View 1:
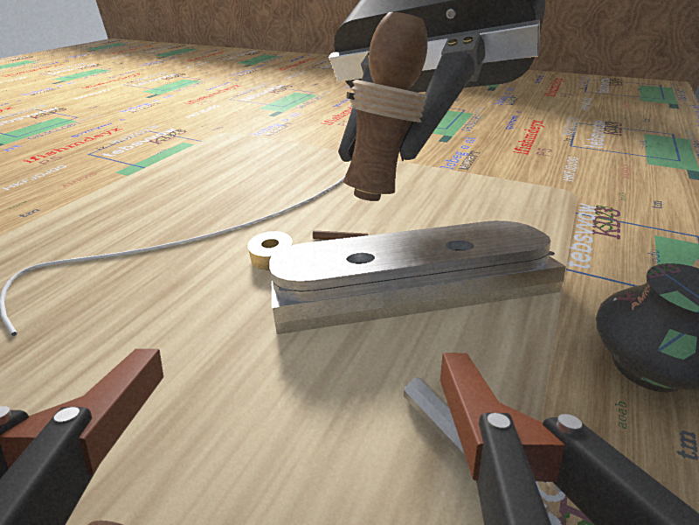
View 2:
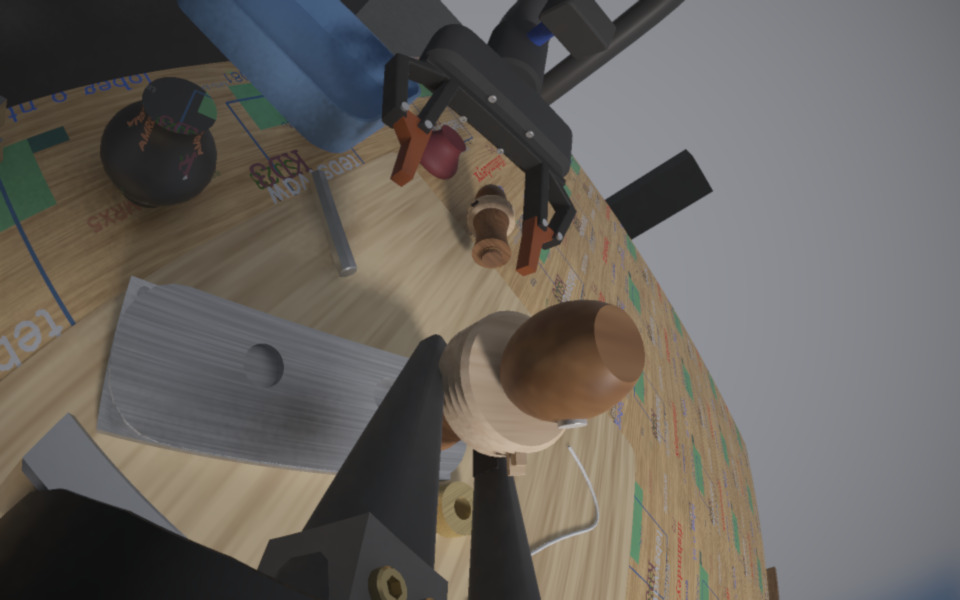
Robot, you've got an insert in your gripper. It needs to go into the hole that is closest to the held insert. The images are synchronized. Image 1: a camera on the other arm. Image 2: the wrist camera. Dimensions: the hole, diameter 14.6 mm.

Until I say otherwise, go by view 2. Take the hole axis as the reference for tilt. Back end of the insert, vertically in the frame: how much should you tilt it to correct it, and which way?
6°, down
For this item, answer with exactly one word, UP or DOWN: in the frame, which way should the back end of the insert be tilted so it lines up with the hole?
DOWN
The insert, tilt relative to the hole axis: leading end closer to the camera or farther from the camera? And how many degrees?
14° farther
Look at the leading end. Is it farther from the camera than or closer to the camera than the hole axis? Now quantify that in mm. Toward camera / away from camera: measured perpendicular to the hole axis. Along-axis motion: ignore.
9 mm closer
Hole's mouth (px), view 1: [360, 258]
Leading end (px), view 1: [366, 197]
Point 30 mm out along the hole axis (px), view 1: [357, 199]
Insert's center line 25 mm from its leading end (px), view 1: [377, 146]
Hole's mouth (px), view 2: [389, 396]
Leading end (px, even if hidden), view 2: [423, 413]
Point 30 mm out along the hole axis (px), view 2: [443, 386]
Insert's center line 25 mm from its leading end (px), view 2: [464, 399]
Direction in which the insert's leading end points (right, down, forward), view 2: [-0.56, 0.36, 0.75]
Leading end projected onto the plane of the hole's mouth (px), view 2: [373, 418]
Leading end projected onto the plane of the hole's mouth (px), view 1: [369, 249]
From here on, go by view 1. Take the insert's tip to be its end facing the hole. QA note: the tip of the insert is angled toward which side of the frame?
Left
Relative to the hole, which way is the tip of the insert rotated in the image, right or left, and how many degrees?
Left, 15 degrees
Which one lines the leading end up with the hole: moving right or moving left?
Left
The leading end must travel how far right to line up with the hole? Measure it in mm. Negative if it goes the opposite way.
-5
